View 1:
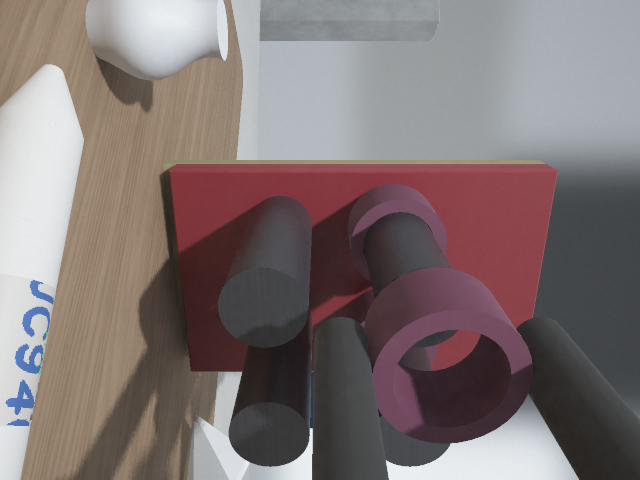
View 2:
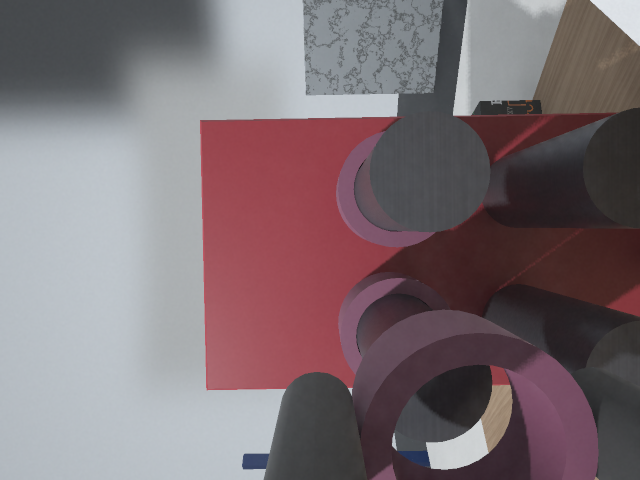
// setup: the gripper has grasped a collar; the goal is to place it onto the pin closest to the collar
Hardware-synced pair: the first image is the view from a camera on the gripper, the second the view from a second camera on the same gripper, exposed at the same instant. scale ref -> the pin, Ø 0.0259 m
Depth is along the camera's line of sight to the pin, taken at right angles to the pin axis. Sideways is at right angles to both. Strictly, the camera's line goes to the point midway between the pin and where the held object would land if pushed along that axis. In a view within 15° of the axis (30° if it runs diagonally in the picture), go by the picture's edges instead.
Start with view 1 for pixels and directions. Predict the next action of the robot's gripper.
It's lined up and straight, so push it straight on.
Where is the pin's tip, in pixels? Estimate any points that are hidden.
(423, 308)
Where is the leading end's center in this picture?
(431, 329)
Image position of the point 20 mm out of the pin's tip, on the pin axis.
(438, 348)
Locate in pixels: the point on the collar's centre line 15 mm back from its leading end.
(444, 362)
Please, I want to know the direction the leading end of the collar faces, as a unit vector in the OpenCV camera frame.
[0.00, -0.36, 0.93]
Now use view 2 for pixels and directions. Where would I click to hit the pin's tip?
(432, 383)
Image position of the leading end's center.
(444, 402)
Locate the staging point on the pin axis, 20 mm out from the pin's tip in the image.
(457, 418)
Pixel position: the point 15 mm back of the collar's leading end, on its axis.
(466, 433)
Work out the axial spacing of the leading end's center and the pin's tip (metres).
0.0113 m
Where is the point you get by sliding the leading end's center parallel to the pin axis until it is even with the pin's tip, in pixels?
(431, 384)
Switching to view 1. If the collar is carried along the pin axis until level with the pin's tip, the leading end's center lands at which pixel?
(423, 308)
